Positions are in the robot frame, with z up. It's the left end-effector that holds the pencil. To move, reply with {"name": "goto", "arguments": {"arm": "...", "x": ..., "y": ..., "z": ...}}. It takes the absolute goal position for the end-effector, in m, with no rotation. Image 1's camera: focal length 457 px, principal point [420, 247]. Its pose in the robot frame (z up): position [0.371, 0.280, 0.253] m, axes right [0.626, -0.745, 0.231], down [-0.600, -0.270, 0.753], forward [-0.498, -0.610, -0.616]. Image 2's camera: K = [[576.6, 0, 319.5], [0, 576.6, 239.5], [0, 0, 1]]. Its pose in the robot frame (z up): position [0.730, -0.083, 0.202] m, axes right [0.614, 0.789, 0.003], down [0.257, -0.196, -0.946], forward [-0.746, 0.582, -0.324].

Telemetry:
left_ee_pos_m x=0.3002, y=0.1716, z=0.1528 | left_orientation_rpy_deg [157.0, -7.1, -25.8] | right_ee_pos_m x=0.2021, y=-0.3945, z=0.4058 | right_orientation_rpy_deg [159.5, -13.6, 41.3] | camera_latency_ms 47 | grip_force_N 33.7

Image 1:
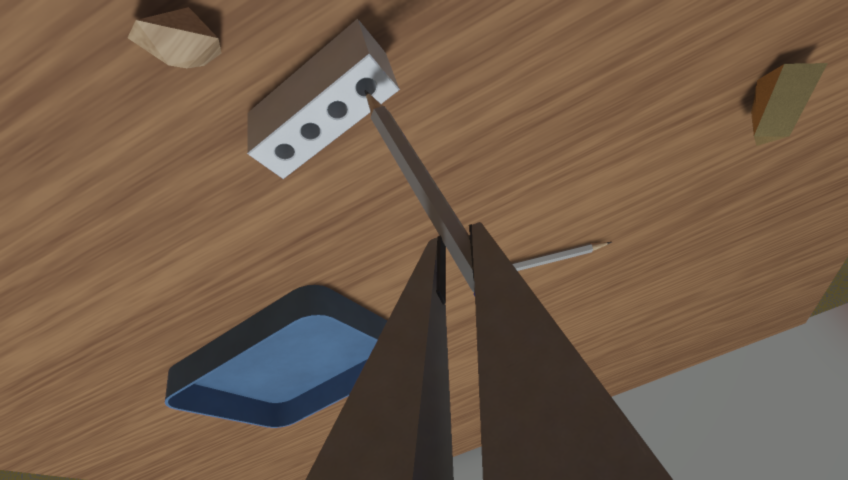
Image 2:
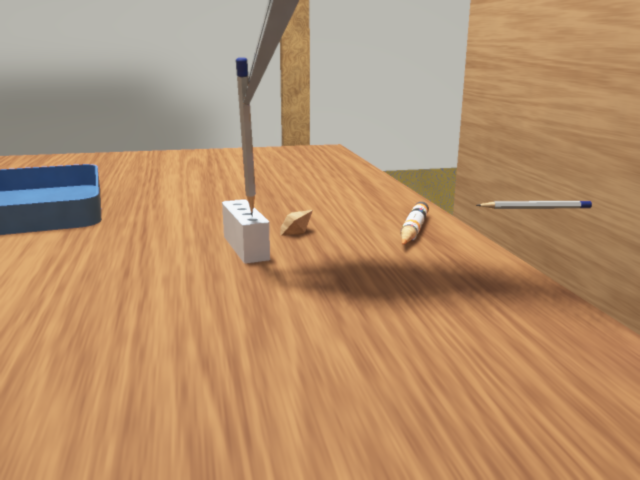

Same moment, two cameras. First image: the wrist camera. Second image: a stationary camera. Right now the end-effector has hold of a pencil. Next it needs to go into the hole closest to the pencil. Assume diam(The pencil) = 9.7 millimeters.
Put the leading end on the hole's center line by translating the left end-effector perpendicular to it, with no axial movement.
{"name": "goto", "arguments": {"arm": "left", "x": 0.3011, "y": 0.1714, "z": 0.1528}}
